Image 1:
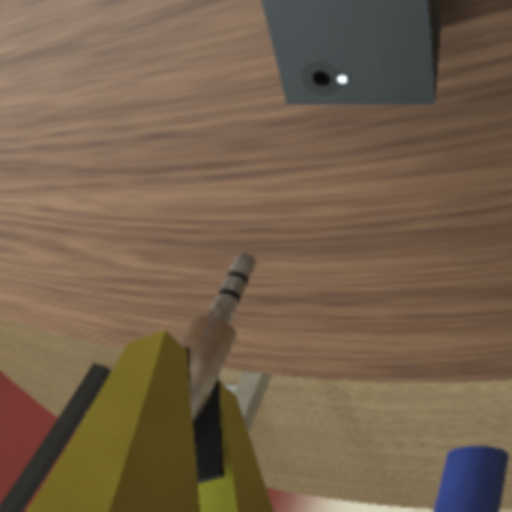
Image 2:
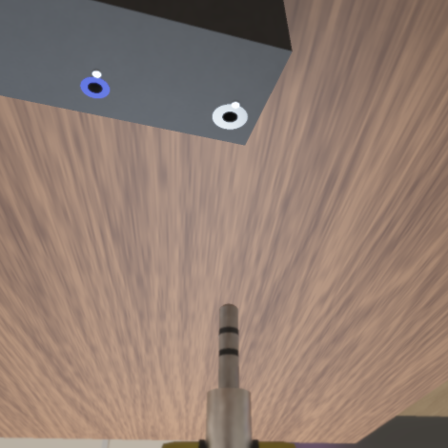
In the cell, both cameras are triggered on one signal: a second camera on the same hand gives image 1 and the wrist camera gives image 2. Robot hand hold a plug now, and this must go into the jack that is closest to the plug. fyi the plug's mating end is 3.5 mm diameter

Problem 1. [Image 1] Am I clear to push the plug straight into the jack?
Yes. It's lined up and straight, so slide it straight in.
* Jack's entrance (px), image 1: (321, 78)
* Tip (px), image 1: (247, 257)
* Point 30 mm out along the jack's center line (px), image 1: (284, 173)
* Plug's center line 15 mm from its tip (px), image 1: (211, 332)
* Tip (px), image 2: (228, 306)
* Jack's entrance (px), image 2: (230, 116)
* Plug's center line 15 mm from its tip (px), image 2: (228, 400)
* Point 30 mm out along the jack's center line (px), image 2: (230, 213)
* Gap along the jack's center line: 50.0 mm
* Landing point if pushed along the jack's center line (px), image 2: (228, 116)
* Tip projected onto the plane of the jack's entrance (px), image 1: (320, 77)
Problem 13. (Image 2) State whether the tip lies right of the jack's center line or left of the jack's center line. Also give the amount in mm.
0.3 mm left
